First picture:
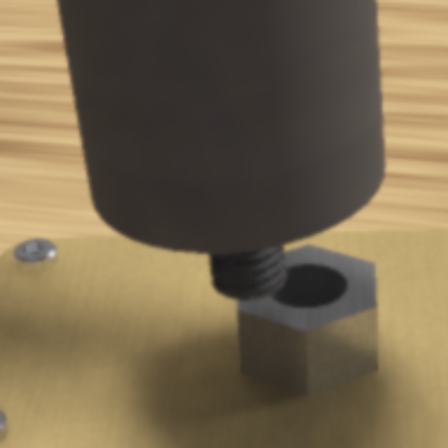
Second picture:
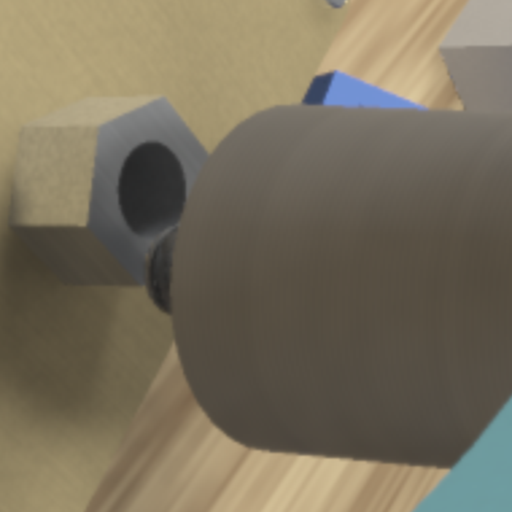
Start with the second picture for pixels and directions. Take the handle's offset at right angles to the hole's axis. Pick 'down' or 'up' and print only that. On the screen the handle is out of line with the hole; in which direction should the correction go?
up

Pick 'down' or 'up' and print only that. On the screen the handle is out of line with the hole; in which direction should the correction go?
up

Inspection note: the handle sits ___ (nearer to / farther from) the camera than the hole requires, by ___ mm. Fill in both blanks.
Nearer to, 1 mm

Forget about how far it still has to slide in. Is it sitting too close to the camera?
Yes

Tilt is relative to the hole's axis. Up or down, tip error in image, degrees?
Up 2°

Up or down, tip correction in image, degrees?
Down 2°
